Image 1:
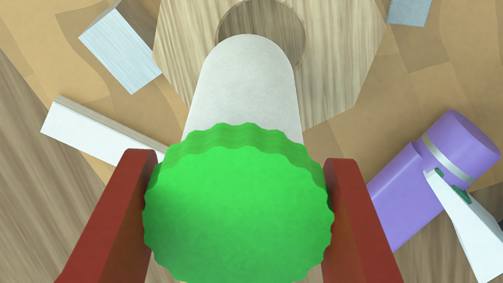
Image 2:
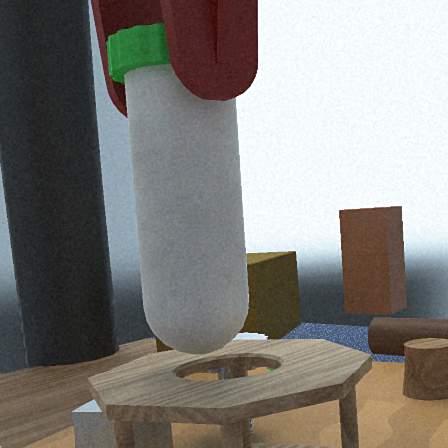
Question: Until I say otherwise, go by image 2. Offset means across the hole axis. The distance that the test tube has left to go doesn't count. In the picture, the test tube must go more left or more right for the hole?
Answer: More right
